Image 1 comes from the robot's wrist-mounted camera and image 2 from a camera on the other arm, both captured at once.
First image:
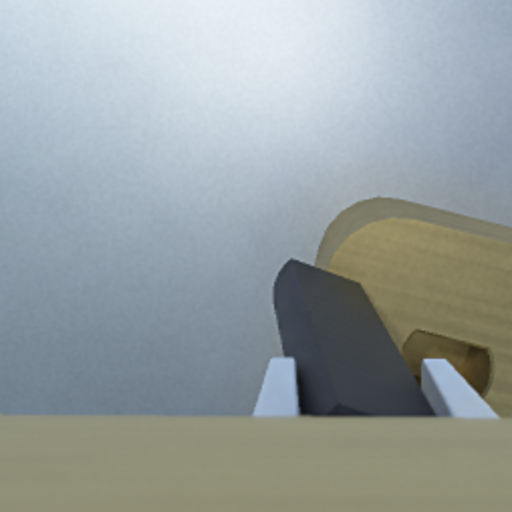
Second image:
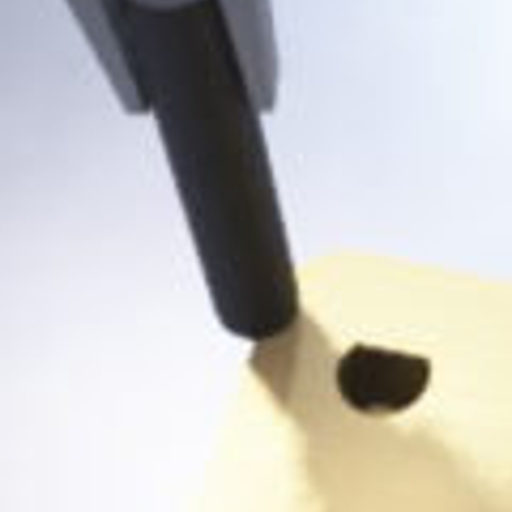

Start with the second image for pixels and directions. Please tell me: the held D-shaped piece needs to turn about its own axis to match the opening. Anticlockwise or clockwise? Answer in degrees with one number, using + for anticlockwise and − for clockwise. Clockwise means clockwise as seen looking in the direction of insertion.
6
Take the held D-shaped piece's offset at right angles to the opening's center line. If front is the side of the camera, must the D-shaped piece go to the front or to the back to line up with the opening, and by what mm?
To the front, 15.9 mm.
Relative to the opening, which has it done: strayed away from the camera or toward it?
away
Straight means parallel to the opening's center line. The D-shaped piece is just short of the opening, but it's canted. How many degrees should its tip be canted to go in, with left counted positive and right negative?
-2°
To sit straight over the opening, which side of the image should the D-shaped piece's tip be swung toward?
Right
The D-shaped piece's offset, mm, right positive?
-14.4 mm
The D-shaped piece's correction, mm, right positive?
14.4 mm
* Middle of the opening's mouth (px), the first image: (446, 367)
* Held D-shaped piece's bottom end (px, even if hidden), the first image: (317, 294)
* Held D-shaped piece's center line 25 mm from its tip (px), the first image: (332, 333)
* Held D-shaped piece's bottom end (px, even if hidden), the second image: (258, 304)
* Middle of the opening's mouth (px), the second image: (384, 373)
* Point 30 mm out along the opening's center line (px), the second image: (357, 266)
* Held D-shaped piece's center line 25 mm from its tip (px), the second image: (233, 211)
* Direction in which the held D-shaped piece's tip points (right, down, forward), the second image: [-0.05, 0.53, 0.85]
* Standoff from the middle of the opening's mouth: 2.0 mm
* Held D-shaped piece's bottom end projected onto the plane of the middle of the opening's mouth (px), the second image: (260, 311)
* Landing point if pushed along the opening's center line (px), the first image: (316, 291)
